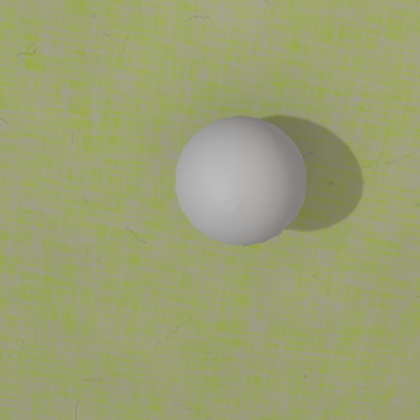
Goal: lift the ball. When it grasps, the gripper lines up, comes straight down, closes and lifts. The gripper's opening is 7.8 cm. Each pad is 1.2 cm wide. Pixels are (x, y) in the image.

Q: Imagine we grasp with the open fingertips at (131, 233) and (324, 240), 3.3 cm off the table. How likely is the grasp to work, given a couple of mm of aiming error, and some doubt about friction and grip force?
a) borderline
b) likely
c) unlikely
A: c
